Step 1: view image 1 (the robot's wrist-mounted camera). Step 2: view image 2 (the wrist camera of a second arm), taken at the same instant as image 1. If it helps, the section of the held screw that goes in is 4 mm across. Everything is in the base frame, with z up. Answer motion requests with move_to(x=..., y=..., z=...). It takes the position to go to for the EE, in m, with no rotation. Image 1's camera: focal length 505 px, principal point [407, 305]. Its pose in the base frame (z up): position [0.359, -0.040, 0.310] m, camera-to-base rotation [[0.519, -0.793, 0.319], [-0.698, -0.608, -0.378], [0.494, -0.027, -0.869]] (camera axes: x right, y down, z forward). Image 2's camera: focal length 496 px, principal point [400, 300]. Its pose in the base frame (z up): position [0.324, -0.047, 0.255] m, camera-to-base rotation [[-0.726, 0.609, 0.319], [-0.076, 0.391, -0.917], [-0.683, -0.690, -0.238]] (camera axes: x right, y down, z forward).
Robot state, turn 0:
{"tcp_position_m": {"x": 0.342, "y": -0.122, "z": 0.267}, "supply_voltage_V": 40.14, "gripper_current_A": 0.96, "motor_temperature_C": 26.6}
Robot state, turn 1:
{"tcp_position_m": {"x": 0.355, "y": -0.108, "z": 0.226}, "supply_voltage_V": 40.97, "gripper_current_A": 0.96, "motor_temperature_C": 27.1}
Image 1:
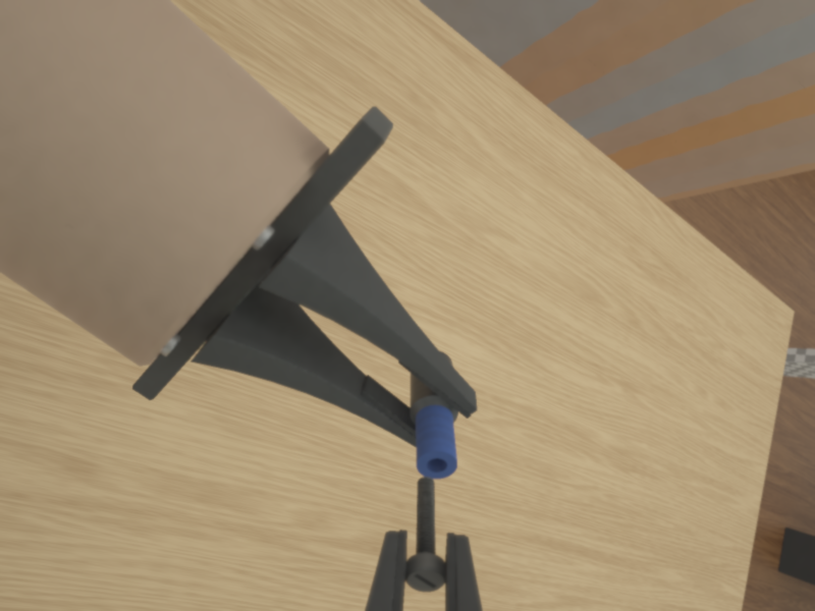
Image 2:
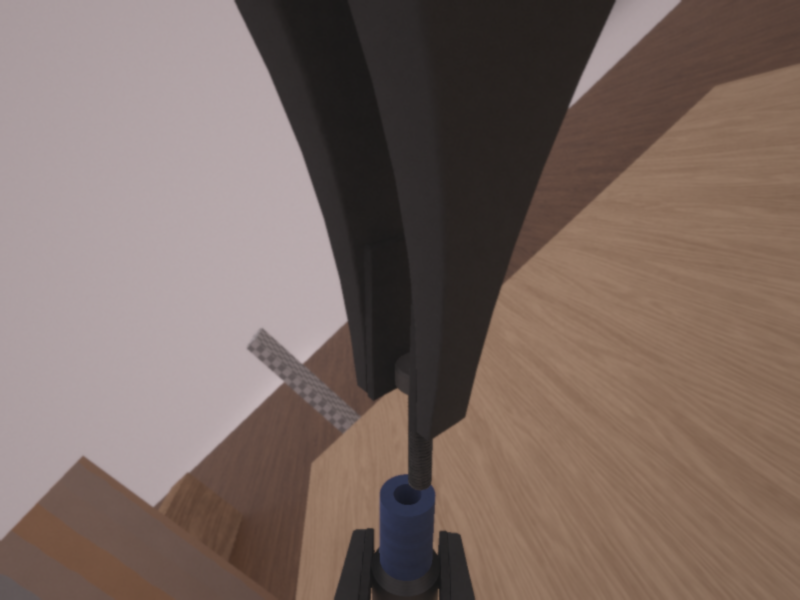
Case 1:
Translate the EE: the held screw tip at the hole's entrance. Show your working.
Now at {"x": 0.355, "y": -0.108, "z": 0.226}
Move by {"x": 0.005, "y": -0.002, "z": -0.002}
x: 0.355 + 0.005 = 0.360
y: -0.108 - 0.002 = -0.110
z: 0.226 - 0.002 = 0.224
So: move_to(x=0.360, y=-0.110, z=0.224)
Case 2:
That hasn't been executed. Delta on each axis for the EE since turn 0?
{"x": 0.013, "y": 0.014, "z": -0.041}
